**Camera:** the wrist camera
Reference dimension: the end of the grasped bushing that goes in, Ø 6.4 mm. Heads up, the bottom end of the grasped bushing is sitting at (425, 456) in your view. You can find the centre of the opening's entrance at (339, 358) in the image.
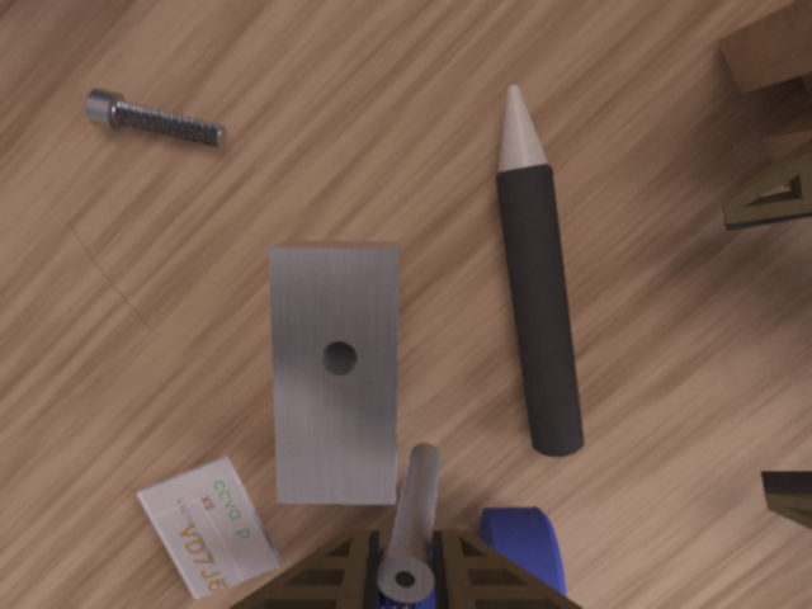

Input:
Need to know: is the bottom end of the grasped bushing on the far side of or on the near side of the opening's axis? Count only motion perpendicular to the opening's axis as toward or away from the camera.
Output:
far side

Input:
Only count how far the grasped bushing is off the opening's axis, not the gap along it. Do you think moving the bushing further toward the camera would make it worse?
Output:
No

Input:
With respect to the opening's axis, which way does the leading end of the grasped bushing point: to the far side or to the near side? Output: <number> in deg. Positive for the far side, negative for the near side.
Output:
-8

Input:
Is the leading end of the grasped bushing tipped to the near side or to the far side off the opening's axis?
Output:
near side

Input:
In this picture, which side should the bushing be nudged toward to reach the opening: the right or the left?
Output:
It should be nudged toward the left.

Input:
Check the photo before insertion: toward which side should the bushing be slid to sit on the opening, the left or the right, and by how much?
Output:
The left, 19 mm

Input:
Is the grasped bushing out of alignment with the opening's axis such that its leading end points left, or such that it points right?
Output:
right

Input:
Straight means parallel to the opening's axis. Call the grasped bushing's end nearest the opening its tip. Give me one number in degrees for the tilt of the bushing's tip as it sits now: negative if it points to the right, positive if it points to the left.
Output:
-7°

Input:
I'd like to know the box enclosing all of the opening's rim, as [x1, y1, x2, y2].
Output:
[321, 341, 357, 375]

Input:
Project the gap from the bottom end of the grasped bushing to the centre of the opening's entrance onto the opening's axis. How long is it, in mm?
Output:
4 mm

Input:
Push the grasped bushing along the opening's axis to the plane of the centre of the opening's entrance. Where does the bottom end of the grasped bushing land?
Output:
(424, 448)

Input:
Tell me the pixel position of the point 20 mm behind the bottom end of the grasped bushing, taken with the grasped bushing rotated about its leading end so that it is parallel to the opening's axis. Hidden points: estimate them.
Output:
(429, 512)
